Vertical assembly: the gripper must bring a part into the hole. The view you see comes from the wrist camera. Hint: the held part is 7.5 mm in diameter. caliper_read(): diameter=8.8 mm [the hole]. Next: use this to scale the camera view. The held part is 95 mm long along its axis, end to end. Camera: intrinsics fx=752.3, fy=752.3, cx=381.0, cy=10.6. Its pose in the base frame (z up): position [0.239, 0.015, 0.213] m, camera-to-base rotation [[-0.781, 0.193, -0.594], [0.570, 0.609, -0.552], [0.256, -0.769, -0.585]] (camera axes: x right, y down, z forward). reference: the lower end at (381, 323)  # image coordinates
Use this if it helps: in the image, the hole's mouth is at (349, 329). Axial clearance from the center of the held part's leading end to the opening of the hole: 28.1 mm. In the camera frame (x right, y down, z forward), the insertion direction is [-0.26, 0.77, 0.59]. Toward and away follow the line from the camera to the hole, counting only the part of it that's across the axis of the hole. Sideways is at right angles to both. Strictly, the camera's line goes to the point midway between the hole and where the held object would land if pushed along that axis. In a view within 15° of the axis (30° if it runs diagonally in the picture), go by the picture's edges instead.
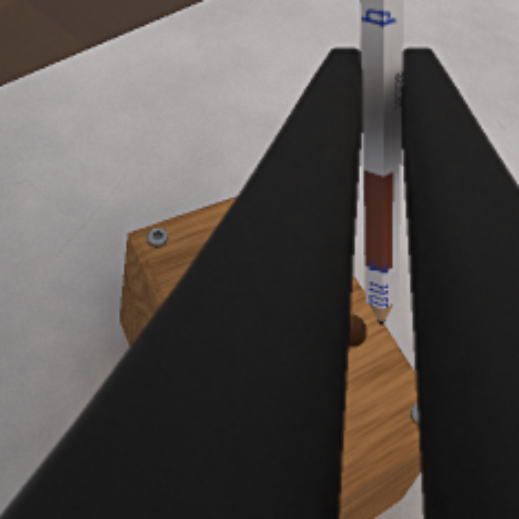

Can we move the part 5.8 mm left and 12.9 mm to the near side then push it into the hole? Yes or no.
No. That move goes the wrong way. Tilt the part's tail end 16 degrees right, pivoting on its lower end. Move the part 5.8 mm left and 12.9 mm to the far side. Then push it straight in.
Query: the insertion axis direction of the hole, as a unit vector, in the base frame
[0.00, 0.00, -1.00]
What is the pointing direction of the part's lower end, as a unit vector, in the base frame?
[-0.15, 0.23, -0.96]
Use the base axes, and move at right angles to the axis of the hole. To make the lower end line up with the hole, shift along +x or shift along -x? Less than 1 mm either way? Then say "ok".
-x
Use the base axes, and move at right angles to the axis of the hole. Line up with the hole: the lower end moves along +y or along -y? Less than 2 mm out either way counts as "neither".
-y
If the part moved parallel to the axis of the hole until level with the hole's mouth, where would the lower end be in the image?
(350, 388)
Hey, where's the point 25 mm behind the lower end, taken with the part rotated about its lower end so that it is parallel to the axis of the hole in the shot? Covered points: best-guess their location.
(415, 253)
